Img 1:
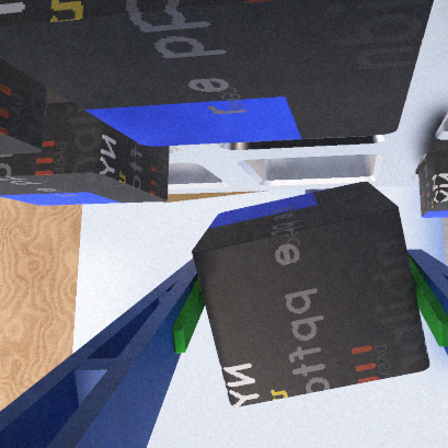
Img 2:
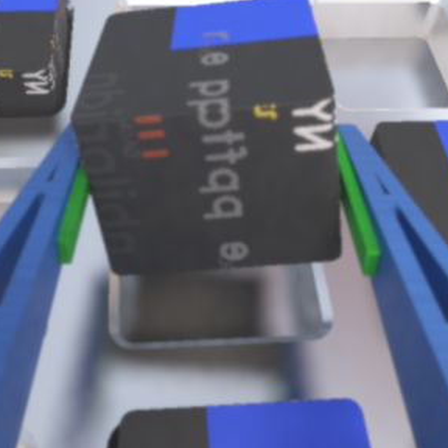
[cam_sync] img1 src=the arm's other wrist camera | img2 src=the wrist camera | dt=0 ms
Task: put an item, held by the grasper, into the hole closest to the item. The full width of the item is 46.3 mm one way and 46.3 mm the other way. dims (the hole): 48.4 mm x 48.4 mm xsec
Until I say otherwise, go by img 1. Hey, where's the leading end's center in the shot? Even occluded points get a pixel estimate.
(292, 211)
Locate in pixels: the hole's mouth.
(292, 122)
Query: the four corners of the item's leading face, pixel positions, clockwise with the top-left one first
(218, 212), (366, 180), (401, 208), (188, 253)
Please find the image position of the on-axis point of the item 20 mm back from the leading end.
(309, 284)
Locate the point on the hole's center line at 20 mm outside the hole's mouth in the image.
(294, 195)
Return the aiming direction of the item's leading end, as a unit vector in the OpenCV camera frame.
[-0.22, -0.97, -0.11]
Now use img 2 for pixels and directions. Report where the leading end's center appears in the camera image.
(224, 191)
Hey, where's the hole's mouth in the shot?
(214, 238)
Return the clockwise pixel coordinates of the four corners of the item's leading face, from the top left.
(135, 140), (315, 124), (344, 261), (108, 277)
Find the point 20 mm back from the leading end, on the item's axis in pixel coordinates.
(213, 117)
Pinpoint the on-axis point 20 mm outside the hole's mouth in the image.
(220, 196)
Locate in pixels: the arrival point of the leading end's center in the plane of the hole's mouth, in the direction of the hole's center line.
(216, 242)
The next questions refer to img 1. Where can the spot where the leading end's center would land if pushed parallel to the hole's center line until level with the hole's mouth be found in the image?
(291, 121)
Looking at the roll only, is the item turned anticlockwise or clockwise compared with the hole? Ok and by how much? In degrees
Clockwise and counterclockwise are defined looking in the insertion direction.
clockwise, 5°
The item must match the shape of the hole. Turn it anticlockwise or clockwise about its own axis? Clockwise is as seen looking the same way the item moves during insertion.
anticlockwise
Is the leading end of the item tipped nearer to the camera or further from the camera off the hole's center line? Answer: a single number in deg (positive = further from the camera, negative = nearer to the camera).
-18
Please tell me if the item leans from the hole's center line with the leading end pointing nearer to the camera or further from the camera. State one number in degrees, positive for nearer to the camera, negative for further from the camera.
18
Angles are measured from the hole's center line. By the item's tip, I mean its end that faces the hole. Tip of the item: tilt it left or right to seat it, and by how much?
Right by 12°
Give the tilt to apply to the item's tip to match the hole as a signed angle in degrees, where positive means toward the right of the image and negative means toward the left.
+12°
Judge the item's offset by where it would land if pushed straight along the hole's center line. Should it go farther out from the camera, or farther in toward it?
Farther out from the camera, 1.2 mm.
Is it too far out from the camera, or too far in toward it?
Too far in toward the camera, 1.2 mm.
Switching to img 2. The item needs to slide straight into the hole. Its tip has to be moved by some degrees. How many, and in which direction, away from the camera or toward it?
17 degrees, away from the camera.
